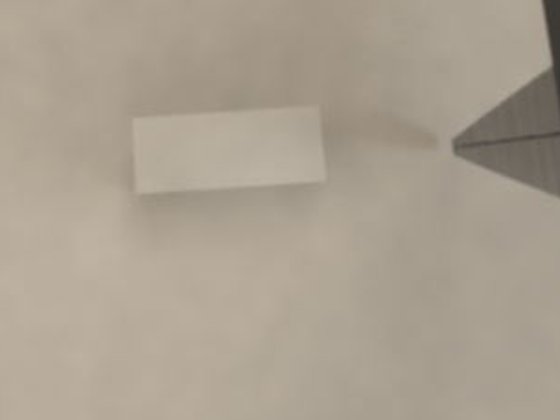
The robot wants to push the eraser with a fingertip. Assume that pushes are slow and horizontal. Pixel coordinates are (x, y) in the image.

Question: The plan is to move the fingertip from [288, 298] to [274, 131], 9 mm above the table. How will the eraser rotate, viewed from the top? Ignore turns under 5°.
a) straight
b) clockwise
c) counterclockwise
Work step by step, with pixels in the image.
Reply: In the image, it goes mostly up.
The center of mass is at [227, 150].
The push's line passes right of the center of mass.
Pushing up, right of the center of mass, turns it counterclockwise.
Answer: c
